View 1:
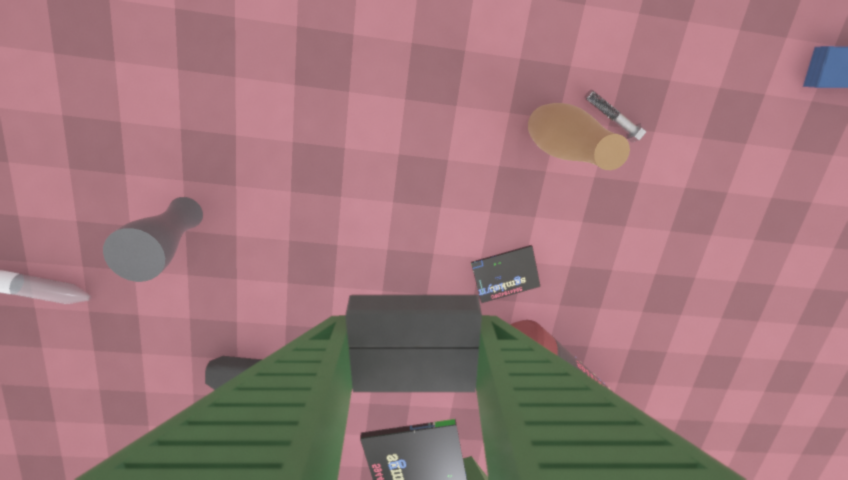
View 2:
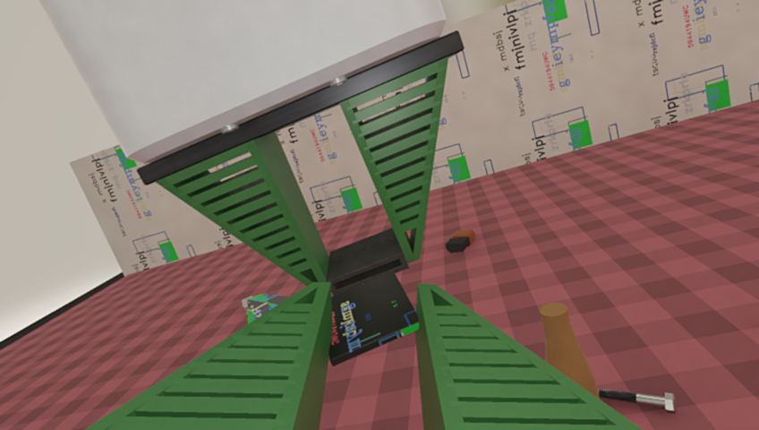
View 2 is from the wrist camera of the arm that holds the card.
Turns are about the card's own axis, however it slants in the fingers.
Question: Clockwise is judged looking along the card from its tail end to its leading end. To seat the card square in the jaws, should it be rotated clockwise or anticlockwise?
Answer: clockwise

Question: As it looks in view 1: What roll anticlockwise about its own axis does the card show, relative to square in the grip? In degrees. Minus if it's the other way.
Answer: -21
